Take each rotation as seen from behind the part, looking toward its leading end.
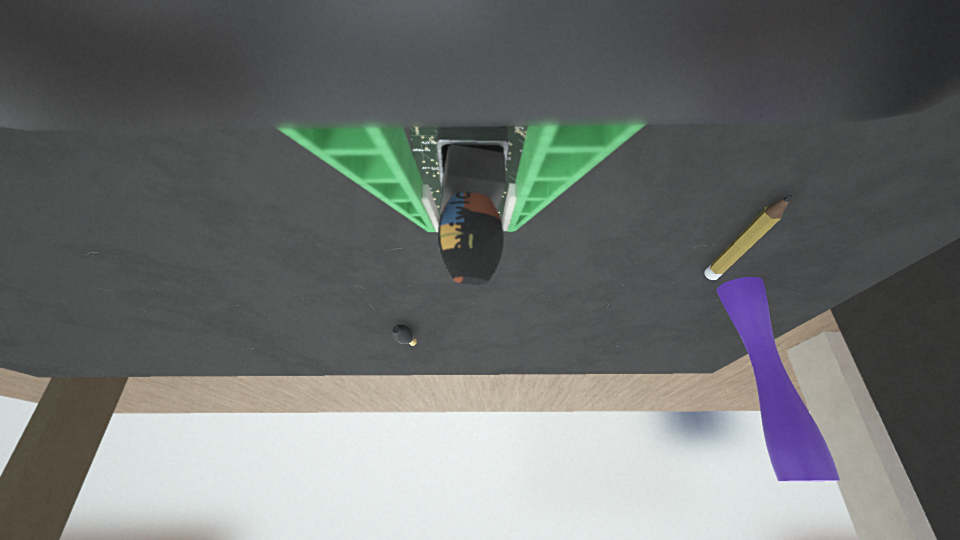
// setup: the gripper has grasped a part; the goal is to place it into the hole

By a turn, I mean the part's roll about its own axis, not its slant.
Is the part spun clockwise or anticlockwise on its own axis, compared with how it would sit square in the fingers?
Clockwise
